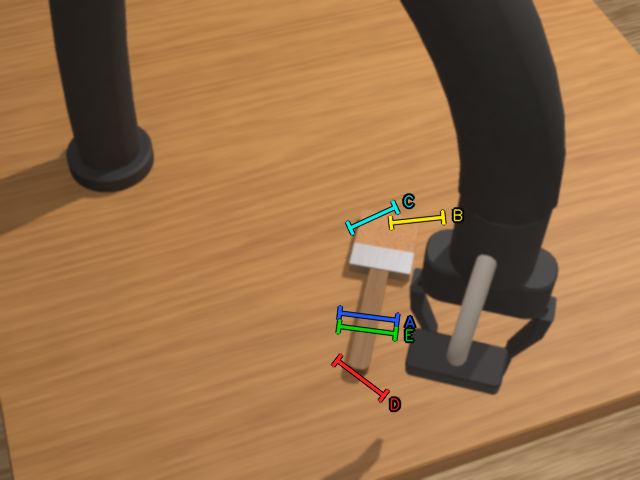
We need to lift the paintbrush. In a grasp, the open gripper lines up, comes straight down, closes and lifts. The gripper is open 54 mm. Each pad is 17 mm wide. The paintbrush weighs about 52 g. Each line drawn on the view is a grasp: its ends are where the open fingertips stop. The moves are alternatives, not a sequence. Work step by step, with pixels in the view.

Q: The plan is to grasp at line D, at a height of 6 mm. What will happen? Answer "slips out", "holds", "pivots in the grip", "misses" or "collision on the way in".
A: Open fingertips: [337, 360] and [383, 395]
Way in: clear.
The fingers overlap it by 6 mm from their tips.
They meet a corner or a slope.
That's too steep for friction to hold.
Answer: slips out

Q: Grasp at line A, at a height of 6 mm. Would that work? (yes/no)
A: Open fingertips: [339, 312] and [397, 320]
Way in: clear.
The fingers overlap it by 6 mm from their tips.
Width at the pads: 18 mm
Once gripped, the pads press on it head-on.
Weight: about 52 g
Center of mass: [379, 270], 55 mm horizontally from the middle of where it's gripped
The pads can hold that.
Answer: yes
